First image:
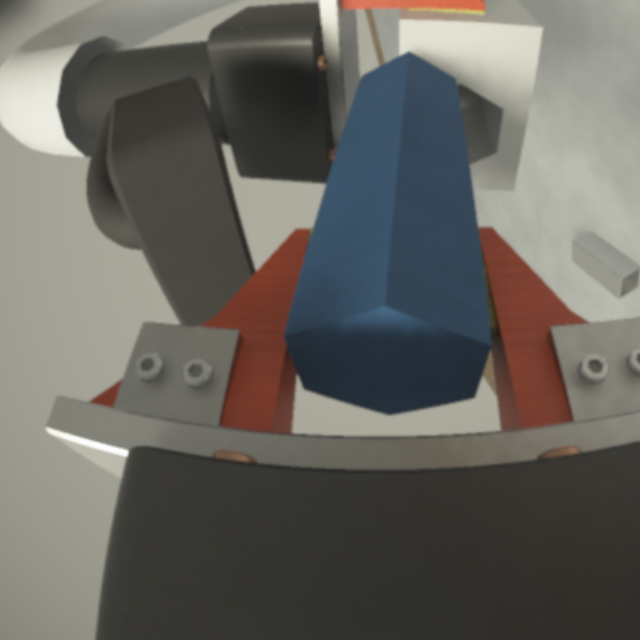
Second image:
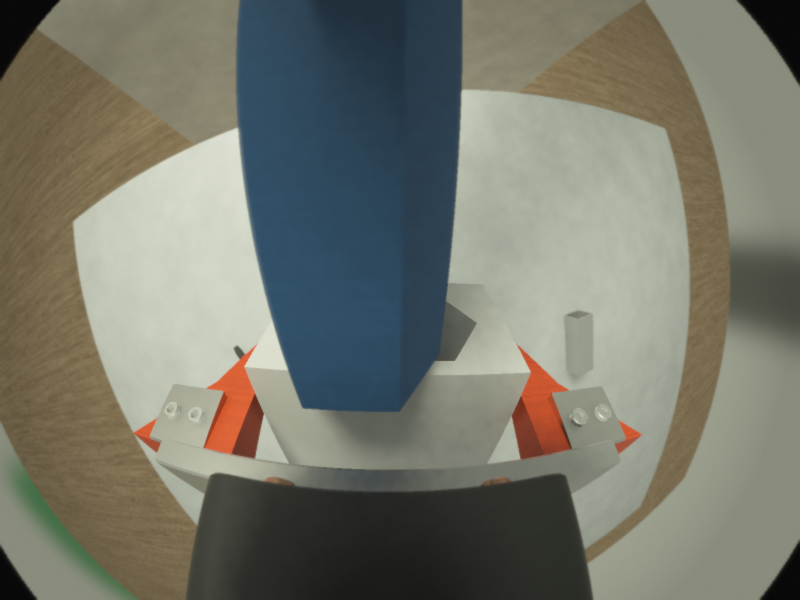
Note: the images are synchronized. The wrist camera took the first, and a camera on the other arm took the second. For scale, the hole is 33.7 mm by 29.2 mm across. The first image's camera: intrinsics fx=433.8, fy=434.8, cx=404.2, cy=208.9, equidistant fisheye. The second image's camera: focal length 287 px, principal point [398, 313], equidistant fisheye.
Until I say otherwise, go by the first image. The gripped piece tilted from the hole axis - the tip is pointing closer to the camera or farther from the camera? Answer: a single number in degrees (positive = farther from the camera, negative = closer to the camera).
1
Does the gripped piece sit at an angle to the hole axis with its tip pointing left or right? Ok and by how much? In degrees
2° right
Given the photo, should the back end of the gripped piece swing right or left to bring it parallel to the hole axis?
Right
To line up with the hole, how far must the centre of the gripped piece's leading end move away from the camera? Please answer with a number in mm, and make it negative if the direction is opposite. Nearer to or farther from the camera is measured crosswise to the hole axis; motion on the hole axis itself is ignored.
14.0
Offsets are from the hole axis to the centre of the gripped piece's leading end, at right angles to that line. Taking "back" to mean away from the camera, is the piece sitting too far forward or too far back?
too far forward
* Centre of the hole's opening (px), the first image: [456, 130]
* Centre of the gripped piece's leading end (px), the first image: [408, 101]
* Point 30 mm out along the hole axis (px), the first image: [467, 186]
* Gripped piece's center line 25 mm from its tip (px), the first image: [405, 142]
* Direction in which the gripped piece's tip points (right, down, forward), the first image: [0.04, -0.64, 0.77]
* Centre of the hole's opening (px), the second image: [412, 322]
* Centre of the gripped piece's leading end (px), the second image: [357, 354]
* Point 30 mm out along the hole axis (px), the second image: [419, 200]
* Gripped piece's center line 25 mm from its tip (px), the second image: [347, 230]
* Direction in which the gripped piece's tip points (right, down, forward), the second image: [-0.01, 0.83, 0.56]
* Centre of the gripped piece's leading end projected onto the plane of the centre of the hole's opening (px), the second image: [358, 364]
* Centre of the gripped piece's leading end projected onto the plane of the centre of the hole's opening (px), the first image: [408, 97]
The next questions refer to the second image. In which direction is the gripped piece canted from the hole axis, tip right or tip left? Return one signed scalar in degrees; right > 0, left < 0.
1
